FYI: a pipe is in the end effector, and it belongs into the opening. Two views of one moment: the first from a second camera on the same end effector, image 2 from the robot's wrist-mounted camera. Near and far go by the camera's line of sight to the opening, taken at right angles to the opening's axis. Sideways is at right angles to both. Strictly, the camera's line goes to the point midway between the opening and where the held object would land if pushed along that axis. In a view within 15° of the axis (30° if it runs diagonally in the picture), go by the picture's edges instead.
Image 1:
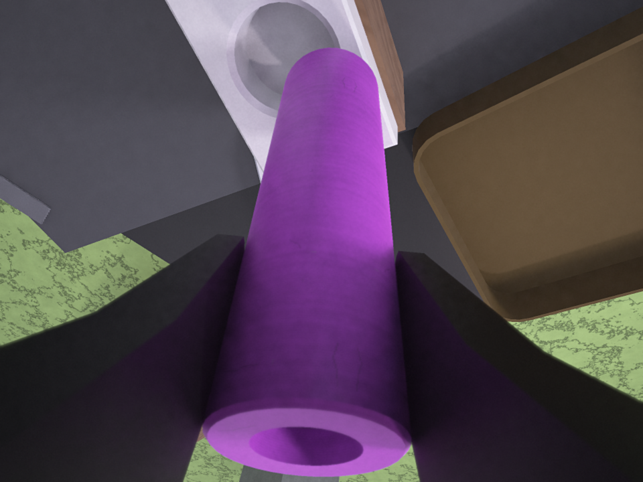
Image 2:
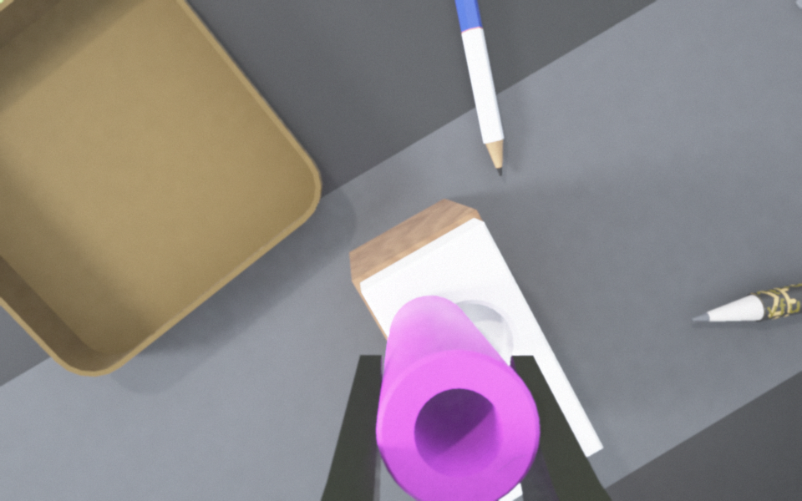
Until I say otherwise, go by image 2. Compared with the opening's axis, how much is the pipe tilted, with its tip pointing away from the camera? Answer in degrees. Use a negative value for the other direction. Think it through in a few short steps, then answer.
Tip at [430, 336]
50 mm back along its center line: [438, 365]
If it were straight, that would be at [456, 387]
The difference has a component of 26.9 px towards the camera
At about 3.32 px/mm, that's 26.9 / 3.32 = 8.1 mm
Its rear end leans asin(8.1 / 50) = 9° that way, so its tip points away from the camera
Answer: +9
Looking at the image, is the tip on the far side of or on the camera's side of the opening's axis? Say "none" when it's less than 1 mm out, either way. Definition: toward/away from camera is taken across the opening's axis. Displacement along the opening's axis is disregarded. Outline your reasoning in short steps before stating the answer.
Image 2: tip at [430, 336], opening at [471, 348]
Image 1: tip at [331, 96], opening at [283, 62]
Let g be the gap along the axis, d the offset away from image 2's camera, and s the offset to the right in image 2
s ≈ -11.0 mm
In image 2 it looks -12.2 mm out along the axis: 0.38 g + 0.93 d + 0.06 s = -12.2
In image 1 it looks -2.0 mm out along the axis: 0.34 g - 0.39 d + 0.86 s = -2.0
Solving: g = 5.2 mm, d = -14.6 mm
Answer: camera's side
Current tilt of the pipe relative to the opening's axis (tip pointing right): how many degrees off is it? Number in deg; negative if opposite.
+1
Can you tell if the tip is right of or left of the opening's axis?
left
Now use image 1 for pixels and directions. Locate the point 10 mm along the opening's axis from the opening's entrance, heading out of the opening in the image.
[276, 72]
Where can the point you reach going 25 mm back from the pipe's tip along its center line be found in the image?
[328, 138]
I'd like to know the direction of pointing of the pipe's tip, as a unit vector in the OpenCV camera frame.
[0.05, -0.72, 0.69]
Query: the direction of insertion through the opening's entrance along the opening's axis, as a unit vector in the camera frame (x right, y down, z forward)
[0.14, -0.61, 0.78]
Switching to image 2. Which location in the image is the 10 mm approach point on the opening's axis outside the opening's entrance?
[477, 356]
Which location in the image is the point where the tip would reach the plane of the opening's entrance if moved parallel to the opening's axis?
[428, 332]
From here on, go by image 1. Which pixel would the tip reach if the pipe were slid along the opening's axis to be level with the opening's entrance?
[332, 90]
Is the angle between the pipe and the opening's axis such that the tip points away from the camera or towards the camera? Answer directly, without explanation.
towards
